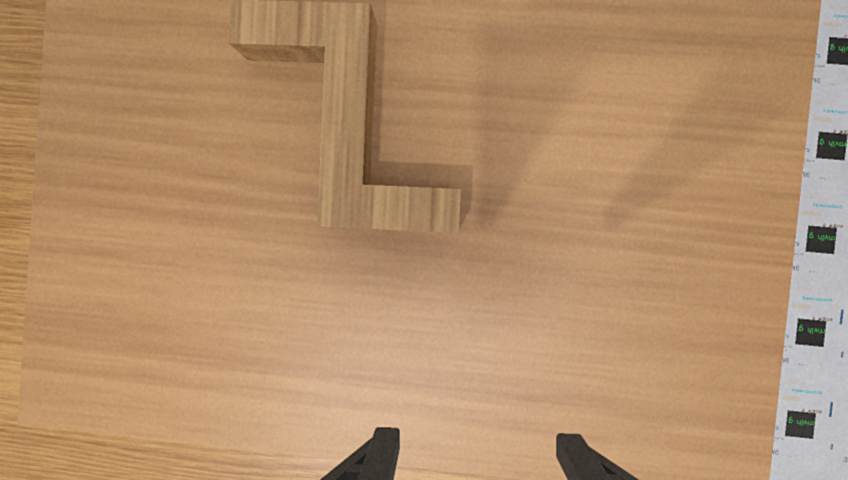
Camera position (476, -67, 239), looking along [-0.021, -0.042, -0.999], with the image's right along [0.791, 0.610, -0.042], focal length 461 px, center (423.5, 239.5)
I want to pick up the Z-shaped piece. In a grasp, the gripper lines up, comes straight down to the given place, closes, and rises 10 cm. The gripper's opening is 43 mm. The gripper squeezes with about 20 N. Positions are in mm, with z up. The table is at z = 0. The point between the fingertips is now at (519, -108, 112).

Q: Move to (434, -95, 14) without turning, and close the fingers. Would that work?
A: No.

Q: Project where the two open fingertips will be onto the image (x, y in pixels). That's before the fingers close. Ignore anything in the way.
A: (297, 223) and (384, 224)

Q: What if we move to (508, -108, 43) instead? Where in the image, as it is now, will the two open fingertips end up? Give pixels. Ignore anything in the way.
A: (394, 350) and (495, 353)

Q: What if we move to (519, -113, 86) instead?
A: (396, 418) and (525, 422)
